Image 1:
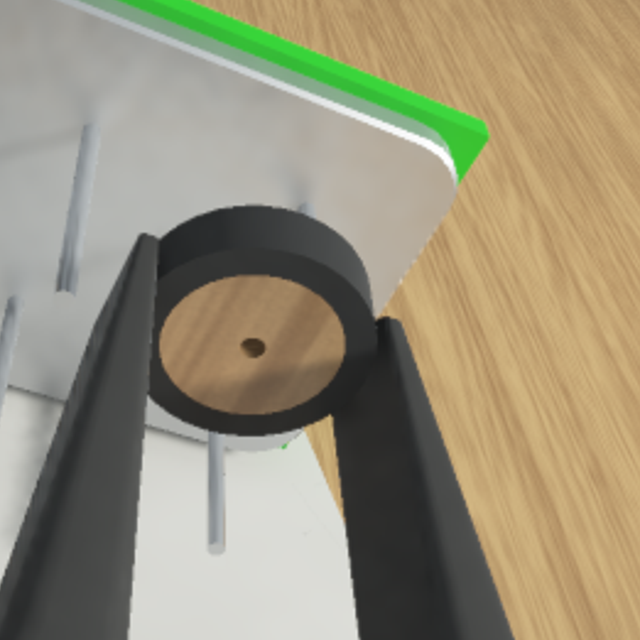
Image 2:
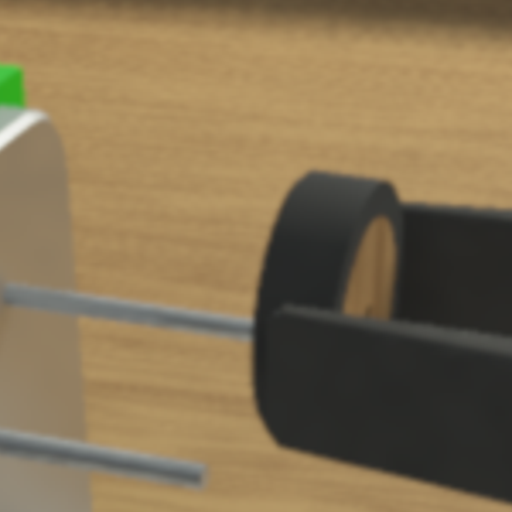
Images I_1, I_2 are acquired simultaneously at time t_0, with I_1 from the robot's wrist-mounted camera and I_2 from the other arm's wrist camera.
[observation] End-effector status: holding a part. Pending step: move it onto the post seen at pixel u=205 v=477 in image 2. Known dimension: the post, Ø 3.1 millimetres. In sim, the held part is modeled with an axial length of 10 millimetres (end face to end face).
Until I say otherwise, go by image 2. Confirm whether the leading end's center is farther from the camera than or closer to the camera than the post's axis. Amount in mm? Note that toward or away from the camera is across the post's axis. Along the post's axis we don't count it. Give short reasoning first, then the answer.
Image 2: leading end at [291, 305], post at [205, 477]
Image 1: leading end at [252, 299], post at [63, 299]
Let g be the gap along the axis, d the offset away from image 2's camera, and s the offset downward in image 2
s ≈ -21.6 mm
In image 2 it looks 7.1 mm out along the axis: 0.95 g + 0.3 d + 0.02 s = 7.1
In image 1 it looks 24.4 mm across the axis (right is positive): 0.77 d - 0.64 s = 24.4
Solving: g = 3.6 mm, d = 13.7 mm
Final answer: farther, 13.7 mm
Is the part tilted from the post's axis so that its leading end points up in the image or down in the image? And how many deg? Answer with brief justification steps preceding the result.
Leading end at [291, 305]
10 mm back along its center line: [369, 318]
If it were straight, that would be at [369, 316]
The difference has a component of 1.5 px down in the image
At about 8.53 px/mm, that's 1.5 / 8.53 = 0.2 mm
Its back end leans asin(0.2 / 10) = 1° that way, so its leading end points up in the image
Final answer: up, 1°
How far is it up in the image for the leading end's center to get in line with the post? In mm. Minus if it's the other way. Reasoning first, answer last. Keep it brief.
Leading end at [291, 305], post at [205, 477]
Gap along the axis ≈ 3.5 mm
Pushed straight on, it lands at [264, 301]
Its miss has a component of 183.2 px up in the image
Scale that way ≈ 8.47 px/mm
Offset = 183.2 / 8.47 = 21.6 mm
Final answer: -21.6
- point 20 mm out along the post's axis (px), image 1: [46, 403]
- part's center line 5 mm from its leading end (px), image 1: [252, 323]
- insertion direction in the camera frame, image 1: [-0.07, -0.57, 0.82]
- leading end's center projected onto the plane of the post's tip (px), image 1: [251, 282]
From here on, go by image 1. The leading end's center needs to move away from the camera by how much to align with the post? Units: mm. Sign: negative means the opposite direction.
4.7
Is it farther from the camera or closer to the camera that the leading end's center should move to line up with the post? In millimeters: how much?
farther, 4.7 mm
